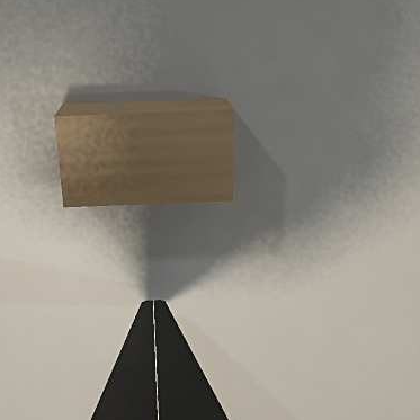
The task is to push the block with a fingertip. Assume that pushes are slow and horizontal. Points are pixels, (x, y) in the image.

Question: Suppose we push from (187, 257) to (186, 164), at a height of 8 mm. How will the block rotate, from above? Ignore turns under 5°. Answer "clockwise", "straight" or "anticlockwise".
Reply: anticlockwise
